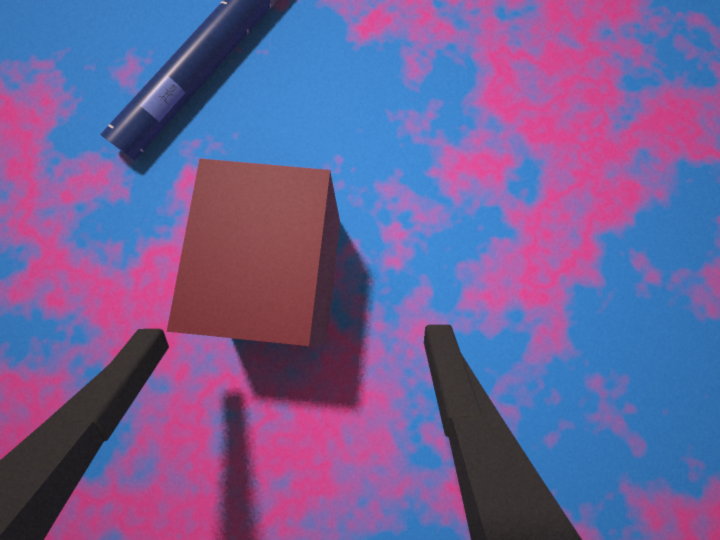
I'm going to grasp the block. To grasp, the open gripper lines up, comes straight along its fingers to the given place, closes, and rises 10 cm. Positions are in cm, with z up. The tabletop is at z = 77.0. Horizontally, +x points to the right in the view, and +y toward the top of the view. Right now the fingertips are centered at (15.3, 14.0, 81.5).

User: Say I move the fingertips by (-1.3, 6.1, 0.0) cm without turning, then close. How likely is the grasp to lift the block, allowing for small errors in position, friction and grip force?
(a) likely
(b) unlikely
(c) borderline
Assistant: c

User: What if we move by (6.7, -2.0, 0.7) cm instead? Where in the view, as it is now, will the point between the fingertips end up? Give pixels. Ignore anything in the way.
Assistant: (527, 408)
